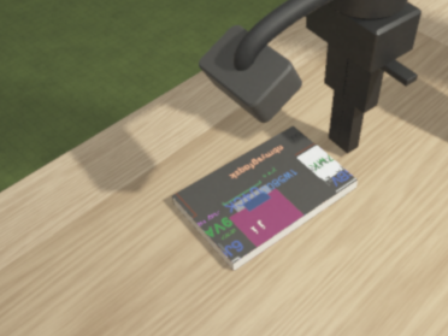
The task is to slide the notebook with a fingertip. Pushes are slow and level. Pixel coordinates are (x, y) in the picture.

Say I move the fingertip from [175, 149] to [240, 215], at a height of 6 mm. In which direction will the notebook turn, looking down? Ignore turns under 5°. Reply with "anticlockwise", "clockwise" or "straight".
anticlockwise
